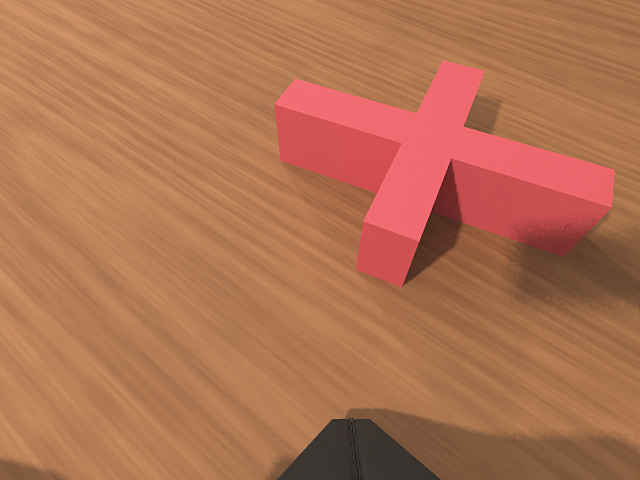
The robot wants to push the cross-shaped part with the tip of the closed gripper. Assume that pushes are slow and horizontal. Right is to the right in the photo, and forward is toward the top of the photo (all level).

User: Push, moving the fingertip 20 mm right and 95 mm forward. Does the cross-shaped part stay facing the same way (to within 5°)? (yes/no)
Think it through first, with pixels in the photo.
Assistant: The push goes from (351, 423) to (386, 195).
In the photo, it goes mostly up.
The center of mass is at (424, 164). Projected to the push's height, it's at (419, 179).
The push's line passes left of the center of mass.
Pushing up, left of the center of mass, turns it clockwise.
Answer: no

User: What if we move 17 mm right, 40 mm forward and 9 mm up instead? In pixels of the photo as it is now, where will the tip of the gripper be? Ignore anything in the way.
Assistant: (393, 300)

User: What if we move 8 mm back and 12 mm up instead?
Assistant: (354, 448)

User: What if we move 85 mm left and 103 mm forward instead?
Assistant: (158, 182)
